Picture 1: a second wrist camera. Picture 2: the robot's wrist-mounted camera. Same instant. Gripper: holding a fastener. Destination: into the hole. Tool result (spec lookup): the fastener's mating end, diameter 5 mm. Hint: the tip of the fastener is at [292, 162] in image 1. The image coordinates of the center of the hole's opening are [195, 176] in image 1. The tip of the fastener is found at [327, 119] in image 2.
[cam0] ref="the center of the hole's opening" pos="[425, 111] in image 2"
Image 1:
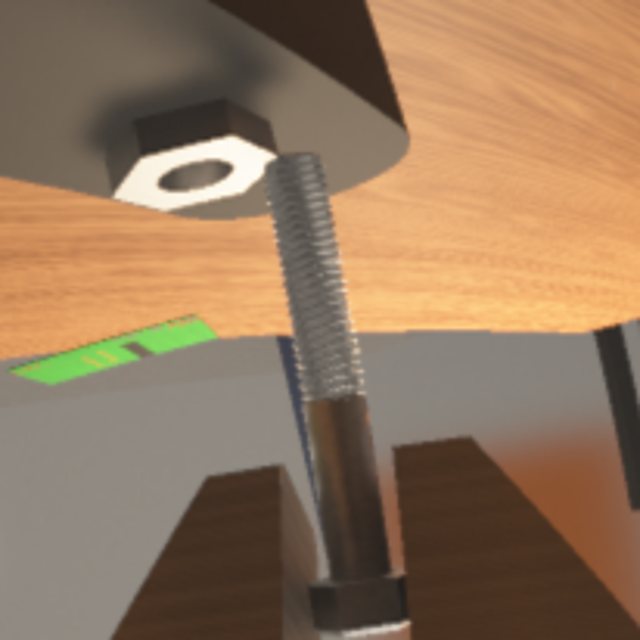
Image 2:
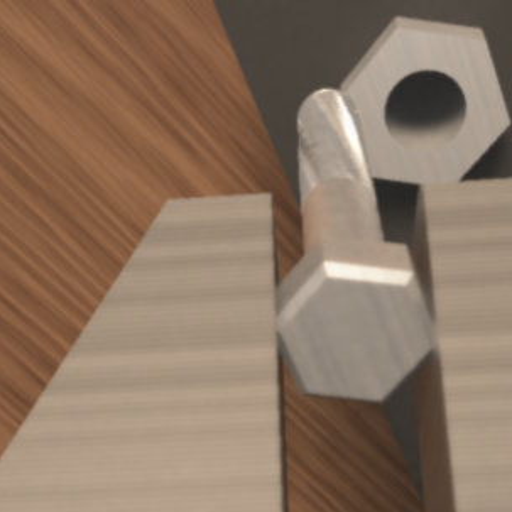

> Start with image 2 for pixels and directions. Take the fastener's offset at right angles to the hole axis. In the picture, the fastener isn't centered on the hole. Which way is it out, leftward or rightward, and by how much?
Leftward, 7.7 mm
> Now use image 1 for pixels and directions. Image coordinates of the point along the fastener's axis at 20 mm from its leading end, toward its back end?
[334, 405]
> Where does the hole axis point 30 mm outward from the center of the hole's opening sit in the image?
[279, 535]
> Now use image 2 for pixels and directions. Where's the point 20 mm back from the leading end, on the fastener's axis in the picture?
[339, 214]
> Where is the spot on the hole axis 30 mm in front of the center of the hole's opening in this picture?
[449, 271]
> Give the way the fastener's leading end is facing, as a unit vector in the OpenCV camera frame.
[0.03, -0.56, 0.83]
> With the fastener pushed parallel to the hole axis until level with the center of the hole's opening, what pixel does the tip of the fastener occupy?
[328, 114]
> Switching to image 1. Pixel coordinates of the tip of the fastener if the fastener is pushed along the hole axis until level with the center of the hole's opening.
[288, 149]
